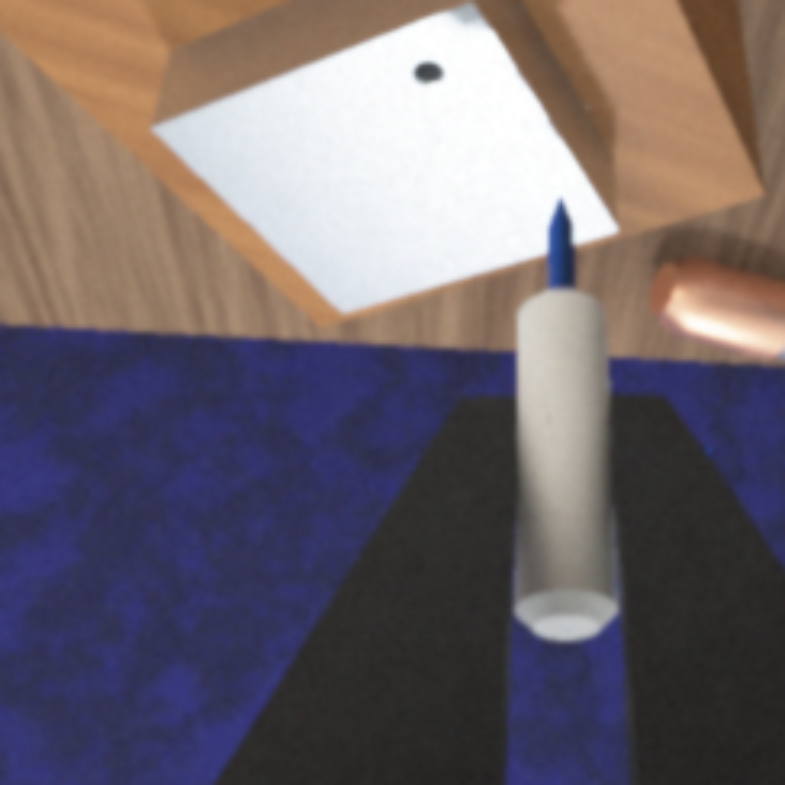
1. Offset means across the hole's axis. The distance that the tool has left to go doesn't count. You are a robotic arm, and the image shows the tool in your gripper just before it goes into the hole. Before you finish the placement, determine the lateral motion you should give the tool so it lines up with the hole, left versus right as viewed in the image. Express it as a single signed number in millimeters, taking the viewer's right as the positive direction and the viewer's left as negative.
-17.7 mm

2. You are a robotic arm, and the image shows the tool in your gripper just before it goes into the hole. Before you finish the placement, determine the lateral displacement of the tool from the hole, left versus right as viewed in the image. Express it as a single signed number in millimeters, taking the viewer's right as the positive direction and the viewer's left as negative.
+17.7 mm

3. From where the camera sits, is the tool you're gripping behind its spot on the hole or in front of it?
Behind
